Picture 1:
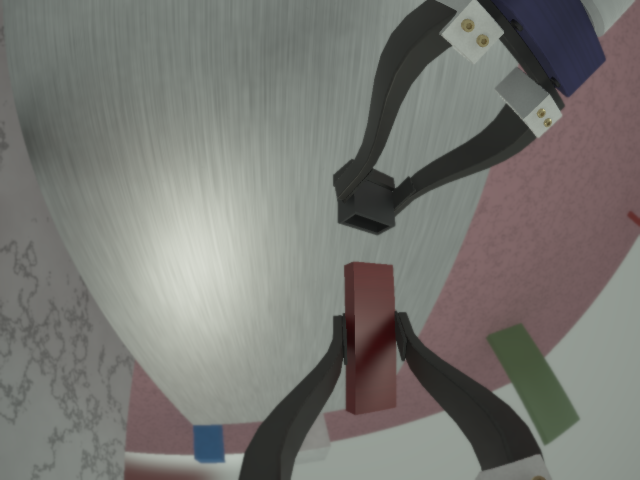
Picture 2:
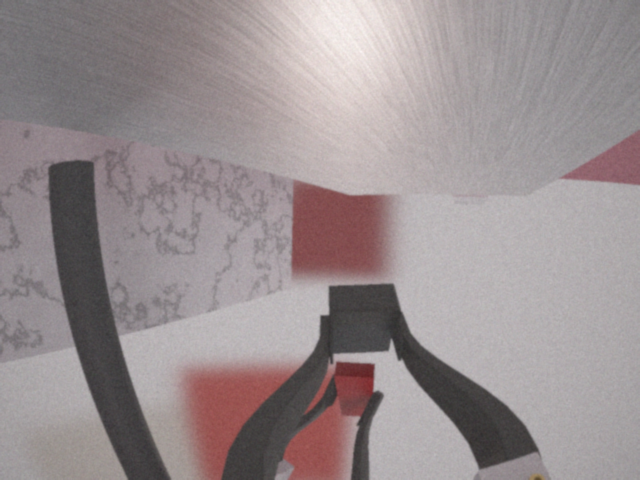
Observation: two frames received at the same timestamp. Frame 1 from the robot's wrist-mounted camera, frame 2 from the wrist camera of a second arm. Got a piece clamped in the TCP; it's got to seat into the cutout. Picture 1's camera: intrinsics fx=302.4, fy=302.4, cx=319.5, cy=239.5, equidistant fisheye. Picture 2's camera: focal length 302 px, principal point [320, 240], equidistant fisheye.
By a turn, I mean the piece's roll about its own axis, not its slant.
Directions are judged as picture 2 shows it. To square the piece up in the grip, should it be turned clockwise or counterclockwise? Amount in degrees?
26.8° clockwise
